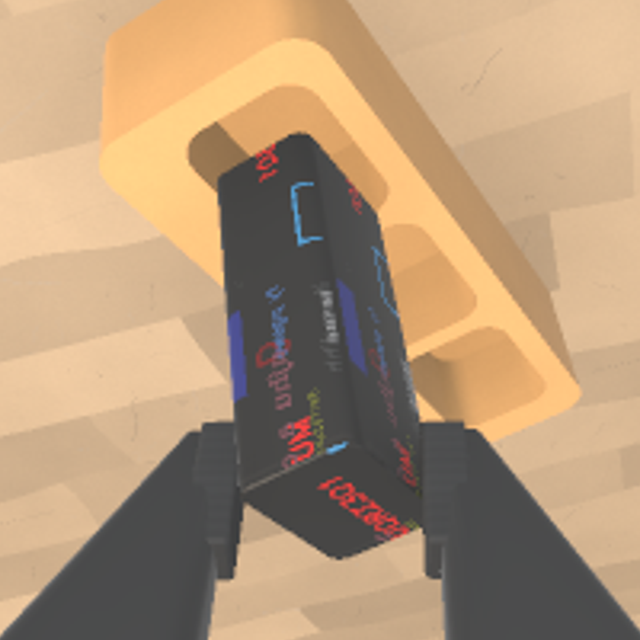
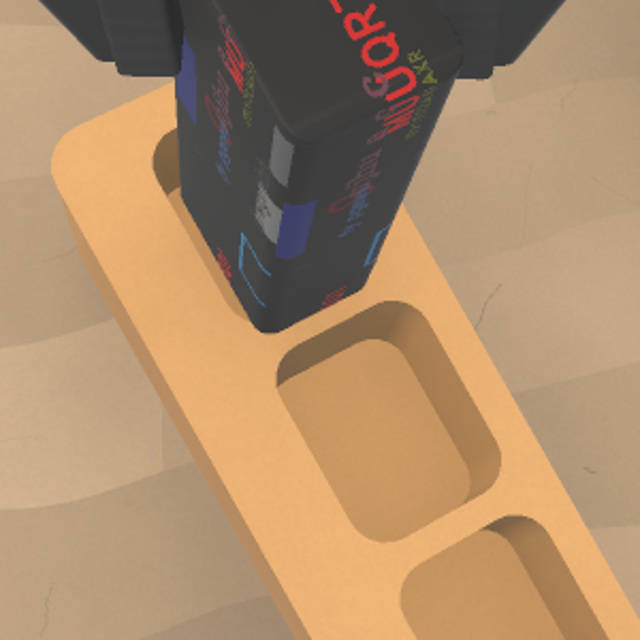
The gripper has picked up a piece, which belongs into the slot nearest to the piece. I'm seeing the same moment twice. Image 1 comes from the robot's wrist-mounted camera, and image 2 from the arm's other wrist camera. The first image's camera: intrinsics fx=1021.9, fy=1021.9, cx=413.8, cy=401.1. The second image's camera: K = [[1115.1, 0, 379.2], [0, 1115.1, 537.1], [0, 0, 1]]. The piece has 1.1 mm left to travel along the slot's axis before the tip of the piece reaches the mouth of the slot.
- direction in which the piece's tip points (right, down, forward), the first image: [-0.16, -0.79, 0.59]

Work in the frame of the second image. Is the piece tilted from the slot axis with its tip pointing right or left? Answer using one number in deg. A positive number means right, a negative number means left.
-1
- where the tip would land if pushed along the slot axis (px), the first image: x=299, y=196

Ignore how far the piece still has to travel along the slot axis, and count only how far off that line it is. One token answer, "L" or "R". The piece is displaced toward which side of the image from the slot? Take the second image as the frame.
R

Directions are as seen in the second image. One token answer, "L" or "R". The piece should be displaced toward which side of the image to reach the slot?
L
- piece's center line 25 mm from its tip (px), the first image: x=316, y=313
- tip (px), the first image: x=300, y=201
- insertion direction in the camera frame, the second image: [-0.14, 0.10, 0.98]
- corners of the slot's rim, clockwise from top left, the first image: x=171, y=147, x=299, y=71, x=400, y=199, x=284, y=260
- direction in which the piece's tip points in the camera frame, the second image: [-0.15, 0.10, 0.98]

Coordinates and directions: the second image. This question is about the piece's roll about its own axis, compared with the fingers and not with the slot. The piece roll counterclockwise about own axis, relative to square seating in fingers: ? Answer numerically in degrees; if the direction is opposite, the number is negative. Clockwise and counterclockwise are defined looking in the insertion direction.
30
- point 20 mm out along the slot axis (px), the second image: x=274, y=139
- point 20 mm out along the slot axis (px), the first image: x=302, y=262
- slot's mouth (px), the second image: x=267, y=204
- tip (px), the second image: x=274, y=234
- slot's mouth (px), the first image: x=291, y=174
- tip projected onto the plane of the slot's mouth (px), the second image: x=274, y=237

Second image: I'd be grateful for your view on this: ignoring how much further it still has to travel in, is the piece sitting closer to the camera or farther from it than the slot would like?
closer

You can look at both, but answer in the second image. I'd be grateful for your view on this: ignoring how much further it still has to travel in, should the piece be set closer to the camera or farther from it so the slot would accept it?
farther

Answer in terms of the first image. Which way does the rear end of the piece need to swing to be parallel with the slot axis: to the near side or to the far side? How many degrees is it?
0 degrees
